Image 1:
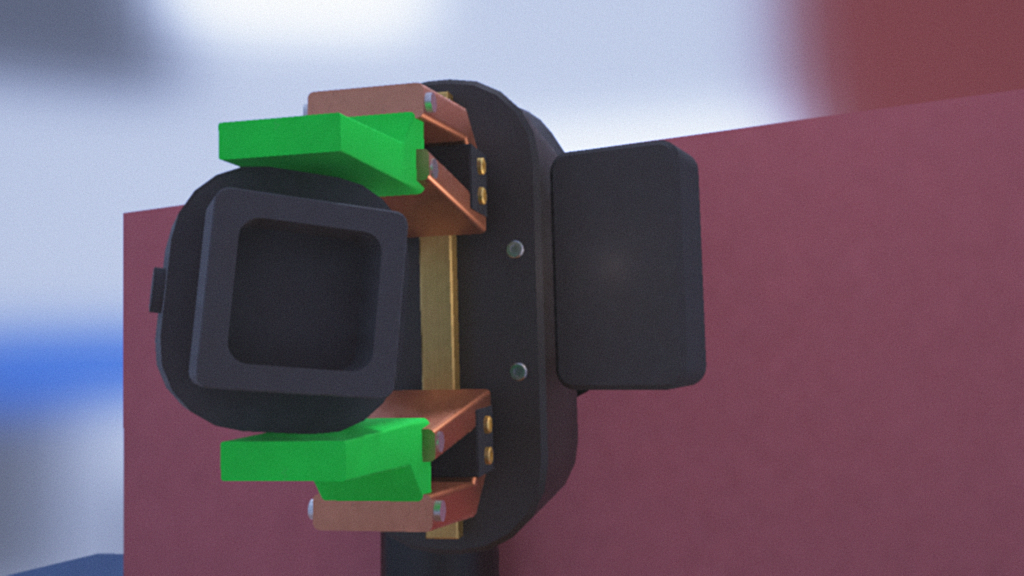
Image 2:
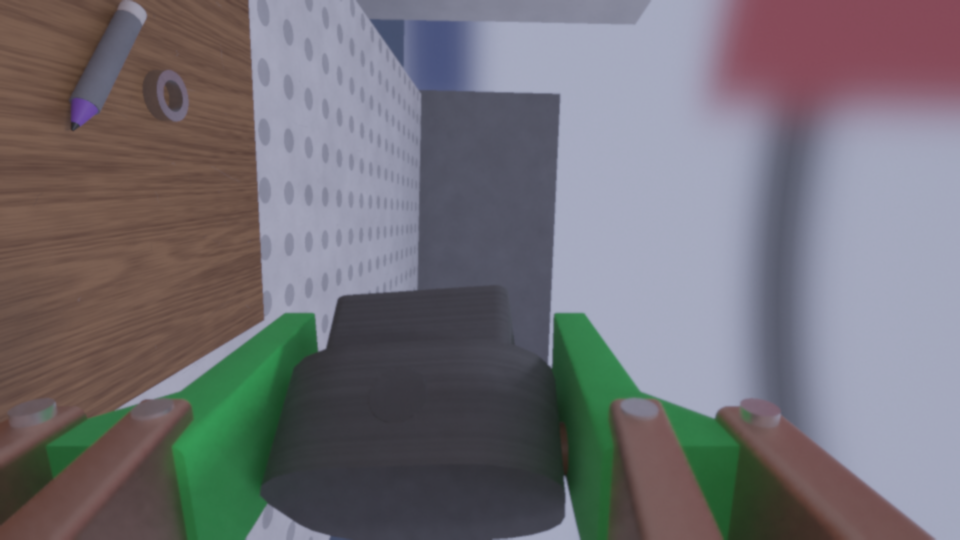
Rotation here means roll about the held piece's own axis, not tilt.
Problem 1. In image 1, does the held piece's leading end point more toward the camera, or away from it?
toward

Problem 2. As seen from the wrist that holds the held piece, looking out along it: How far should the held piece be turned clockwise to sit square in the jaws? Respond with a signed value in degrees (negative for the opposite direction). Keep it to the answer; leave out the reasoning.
6

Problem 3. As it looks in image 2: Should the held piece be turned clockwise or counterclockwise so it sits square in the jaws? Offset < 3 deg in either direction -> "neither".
clockwise

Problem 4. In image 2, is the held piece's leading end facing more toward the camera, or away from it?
away

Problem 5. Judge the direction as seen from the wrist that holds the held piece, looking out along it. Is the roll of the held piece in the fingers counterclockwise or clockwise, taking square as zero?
counterclockwise
